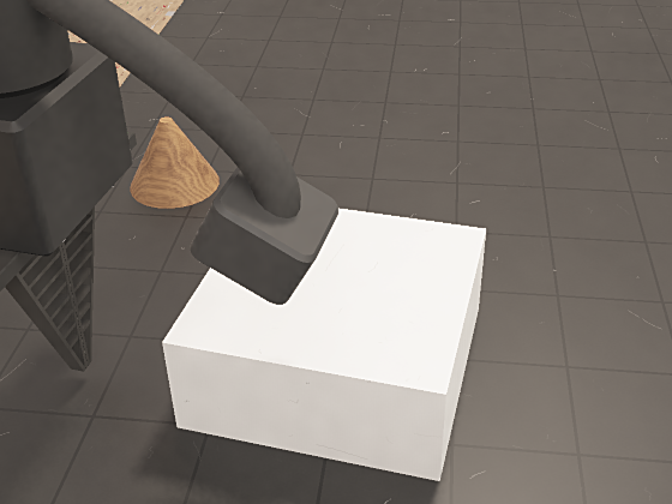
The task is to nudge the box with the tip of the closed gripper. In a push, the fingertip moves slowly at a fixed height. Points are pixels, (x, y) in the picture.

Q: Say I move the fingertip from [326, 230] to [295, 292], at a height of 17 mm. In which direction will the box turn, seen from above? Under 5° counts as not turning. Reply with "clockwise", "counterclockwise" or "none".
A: counterclockwise

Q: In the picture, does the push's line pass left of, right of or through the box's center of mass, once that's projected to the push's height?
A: Left of it
